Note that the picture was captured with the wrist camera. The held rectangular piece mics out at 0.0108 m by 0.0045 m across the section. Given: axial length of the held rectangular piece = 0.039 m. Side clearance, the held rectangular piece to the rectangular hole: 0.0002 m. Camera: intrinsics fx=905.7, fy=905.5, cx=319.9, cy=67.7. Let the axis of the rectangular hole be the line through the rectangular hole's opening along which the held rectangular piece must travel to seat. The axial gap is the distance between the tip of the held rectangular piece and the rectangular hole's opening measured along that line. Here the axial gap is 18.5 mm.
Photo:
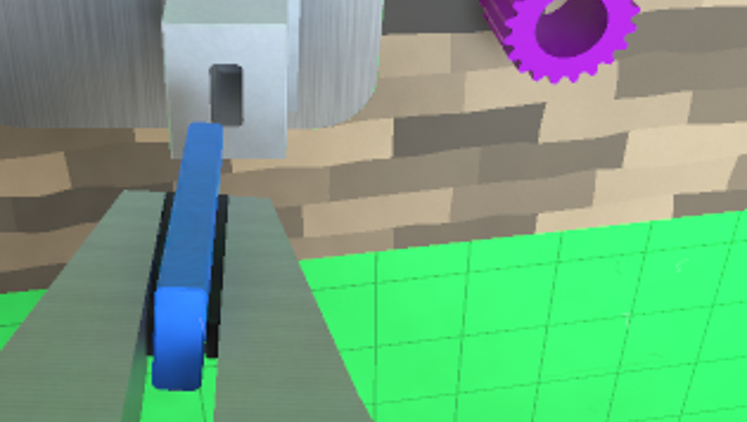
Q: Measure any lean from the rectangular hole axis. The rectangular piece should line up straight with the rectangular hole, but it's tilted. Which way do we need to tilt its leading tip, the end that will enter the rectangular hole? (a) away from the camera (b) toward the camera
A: b
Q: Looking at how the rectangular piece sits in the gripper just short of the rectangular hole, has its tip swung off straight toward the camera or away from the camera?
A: Its tip has swung 14° away from the camera.
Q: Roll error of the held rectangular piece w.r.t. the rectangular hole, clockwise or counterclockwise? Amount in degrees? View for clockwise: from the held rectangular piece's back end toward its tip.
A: 4° clockwise
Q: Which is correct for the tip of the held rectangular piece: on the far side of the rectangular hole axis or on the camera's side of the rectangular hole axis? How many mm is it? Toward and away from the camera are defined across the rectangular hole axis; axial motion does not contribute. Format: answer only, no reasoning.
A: 2.0 mm to the camera's side
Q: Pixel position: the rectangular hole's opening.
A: (226, 96)
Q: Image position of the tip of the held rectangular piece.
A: (204, 160)
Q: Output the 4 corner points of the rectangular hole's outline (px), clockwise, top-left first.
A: (208, 64), (242, 64), (243, 126), (211, 126)
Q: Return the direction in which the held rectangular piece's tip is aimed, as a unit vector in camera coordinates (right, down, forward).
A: [-0.06, -0.31, 0.95]
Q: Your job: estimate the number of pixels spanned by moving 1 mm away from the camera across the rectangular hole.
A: 5.6
